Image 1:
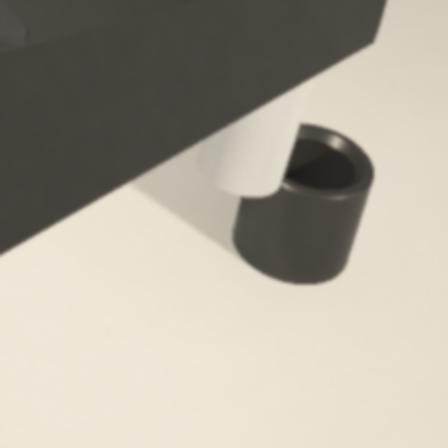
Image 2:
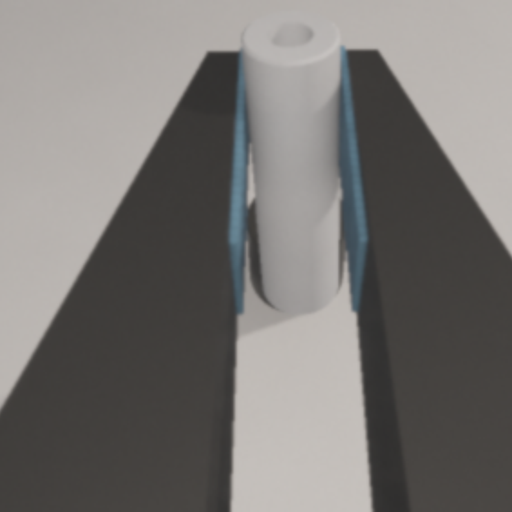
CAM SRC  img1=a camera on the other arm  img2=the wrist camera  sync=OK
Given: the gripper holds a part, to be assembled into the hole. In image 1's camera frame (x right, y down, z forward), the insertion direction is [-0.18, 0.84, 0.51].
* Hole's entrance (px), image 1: (315, 158)
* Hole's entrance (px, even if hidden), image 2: (297, 216)
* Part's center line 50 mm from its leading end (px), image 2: (291, 52)
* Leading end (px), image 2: (300, 282)
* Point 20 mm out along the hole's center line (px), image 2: (297, 147)
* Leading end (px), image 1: (238, 171)
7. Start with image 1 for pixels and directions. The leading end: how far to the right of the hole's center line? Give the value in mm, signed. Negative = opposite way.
-11
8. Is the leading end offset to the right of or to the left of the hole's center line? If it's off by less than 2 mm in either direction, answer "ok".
Left
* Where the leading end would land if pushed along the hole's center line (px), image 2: (300, 286)
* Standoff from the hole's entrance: 1 mm
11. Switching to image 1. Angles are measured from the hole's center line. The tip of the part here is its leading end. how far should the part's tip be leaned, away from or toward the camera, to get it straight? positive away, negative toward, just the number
+4.8°
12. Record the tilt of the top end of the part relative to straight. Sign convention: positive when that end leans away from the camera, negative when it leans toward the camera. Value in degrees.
4.8°
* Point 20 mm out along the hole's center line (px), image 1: (344, 57)
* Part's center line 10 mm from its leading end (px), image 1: (255, 118)
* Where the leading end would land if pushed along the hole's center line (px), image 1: (237, 176)
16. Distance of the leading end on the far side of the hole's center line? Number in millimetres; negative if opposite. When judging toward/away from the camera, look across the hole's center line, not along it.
-11
